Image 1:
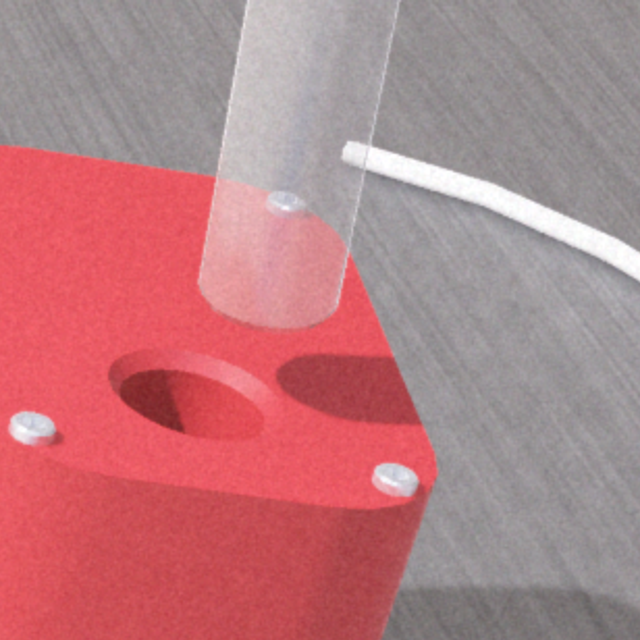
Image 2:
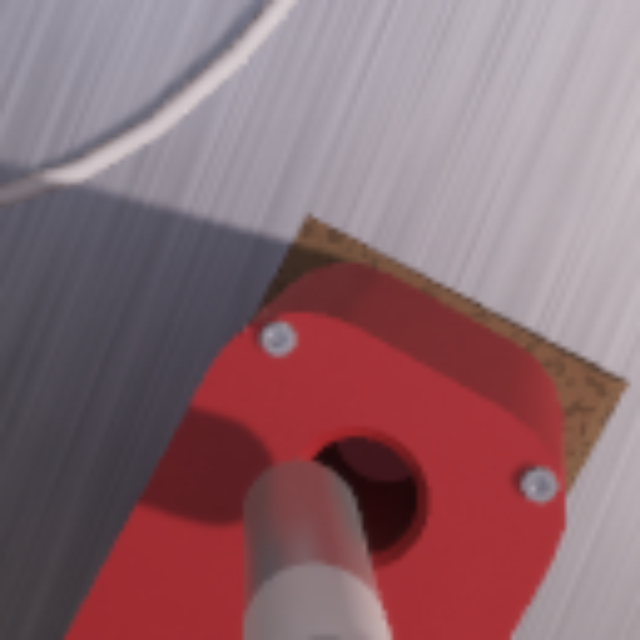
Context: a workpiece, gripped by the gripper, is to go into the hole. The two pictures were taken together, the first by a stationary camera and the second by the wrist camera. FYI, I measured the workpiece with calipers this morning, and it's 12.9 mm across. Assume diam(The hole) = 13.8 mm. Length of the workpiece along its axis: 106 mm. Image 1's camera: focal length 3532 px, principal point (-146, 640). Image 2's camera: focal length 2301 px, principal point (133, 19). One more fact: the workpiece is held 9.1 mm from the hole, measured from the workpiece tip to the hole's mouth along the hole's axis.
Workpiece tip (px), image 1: (266, 299)
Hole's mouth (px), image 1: (195, 394)
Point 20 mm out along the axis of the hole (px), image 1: (252, 201)
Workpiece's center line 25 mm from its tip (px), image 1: (312, 55)
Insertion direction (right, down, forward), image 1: [-0.20, 0.82, 0.53]
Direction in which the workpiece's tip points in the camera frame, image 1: [-0.09, 0.80, 0.60]
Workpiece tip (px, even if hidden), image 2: (299, 515)
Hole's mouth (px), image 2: (356, 498)
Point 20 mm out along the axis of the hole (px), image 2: (341, 534)
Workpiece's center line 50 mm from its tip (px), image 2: (314, 628)
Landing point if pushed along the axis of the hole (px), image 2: (307, 499)
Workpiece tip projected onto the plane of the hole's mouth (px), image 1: (240, 385)
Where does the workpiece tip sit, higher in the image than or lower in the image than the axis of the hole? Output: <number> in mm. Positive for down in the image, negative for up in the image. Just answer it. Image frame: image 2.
0.3
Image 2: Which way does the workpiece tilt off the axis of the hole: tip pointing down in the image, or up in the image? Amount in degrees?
0 deg
